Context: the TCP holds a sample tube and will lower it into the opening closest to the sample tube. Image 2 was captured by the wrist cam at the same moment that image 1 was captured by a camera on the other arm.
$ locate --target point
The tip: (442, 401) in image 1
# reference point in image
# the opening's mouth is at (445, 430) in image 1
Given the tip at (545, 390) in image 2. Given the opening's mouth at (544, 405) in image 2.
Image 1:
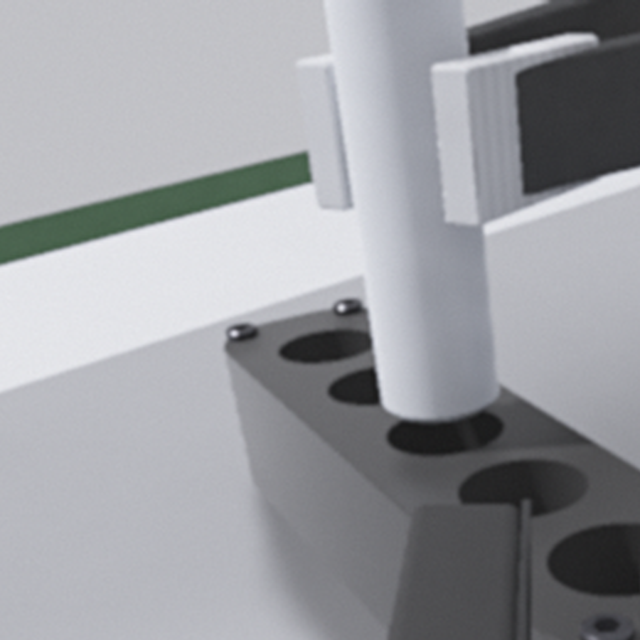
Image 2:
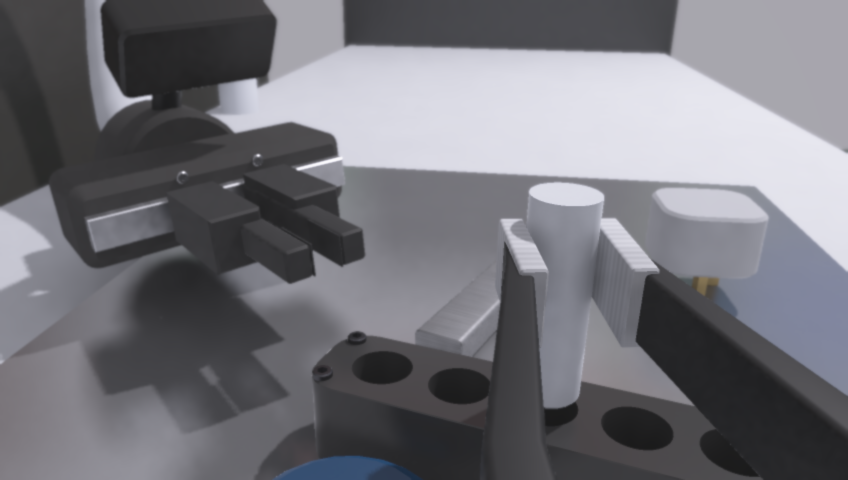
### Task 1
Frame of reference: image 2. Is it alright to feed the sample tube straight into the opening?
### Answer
Yes. It's lined up and straight, so slide it straight in.
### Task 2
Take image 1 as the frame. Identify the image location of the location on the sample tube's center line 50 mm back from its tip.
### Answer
(401, 56)
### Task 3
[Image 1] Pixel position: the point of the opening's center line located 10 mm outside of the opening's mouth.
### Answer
(437, 371)
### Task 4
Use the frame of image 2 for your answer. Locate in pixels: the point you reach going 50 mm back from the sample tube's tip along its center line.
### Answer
(563, 224)
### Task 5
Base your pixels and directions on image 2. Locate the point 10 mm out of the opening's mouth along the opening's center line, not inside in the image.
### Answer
(547, 375)
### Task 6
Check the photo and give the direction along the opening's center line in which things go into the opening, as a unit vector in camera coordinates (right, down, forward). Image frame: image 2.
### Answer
[-0.01, 0.93, 0.37]
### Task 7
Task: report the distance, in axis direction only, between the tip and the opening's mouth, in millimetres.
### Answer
5.0 mm
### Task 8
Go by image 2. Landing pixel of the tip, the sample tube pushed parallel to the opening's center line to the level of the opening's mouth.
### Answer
(544, 405)
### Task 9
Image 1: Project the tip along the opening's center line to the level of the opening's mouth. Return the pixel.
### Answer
(445, 430)
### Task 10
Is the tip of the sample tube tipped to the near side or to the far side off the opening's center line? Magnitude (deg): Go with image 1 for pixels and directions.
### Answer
near side, 1°
